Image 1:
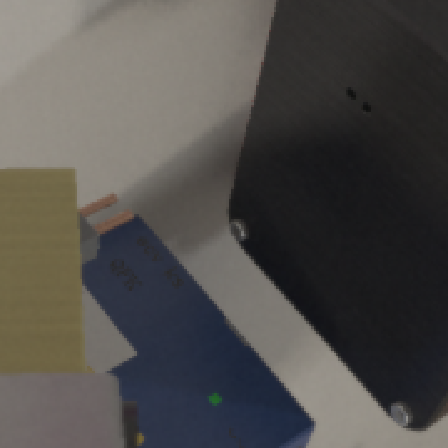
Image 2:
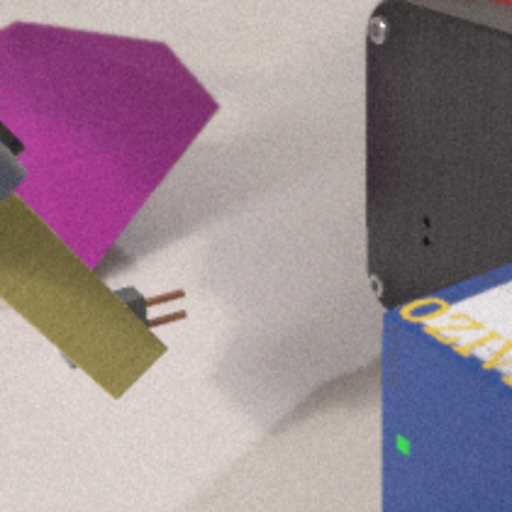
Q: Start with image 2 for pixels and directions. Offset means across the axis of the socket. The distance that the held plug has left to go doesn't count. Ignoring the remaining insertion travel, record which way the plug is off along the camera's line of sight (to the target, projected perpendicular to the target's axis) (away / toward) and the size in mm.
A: Away, 1.4 mm
